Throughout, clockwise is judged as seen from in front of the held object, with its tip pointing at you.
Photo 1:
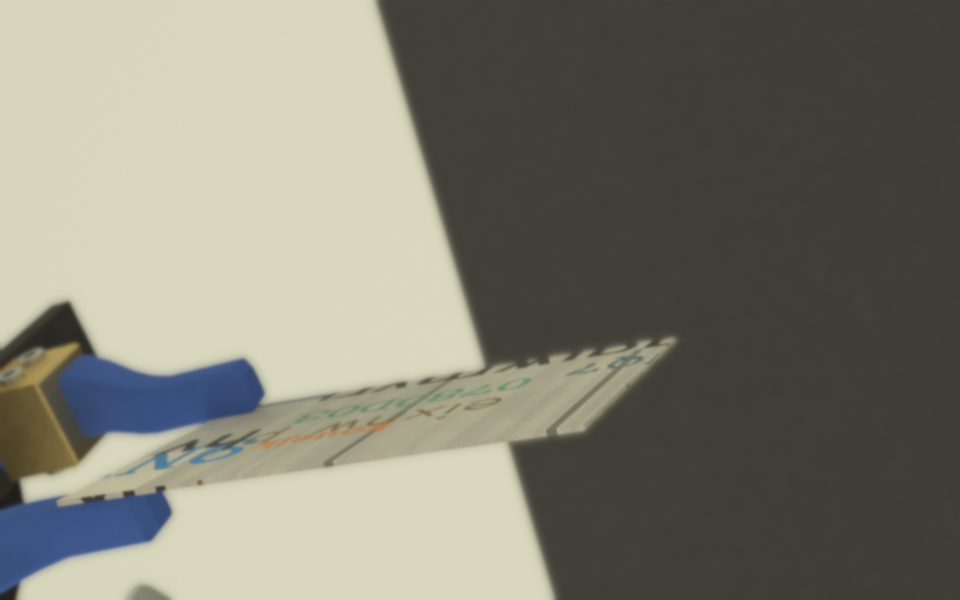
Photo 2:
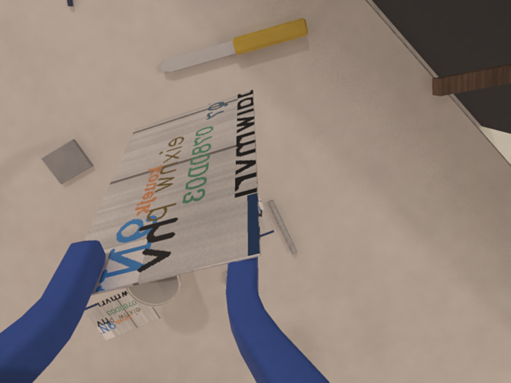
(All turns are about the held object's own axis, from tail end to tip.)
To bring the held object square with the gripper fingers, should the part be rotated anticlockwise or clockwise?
Anticlockwise

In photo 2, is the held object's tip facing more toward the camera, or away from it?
Away
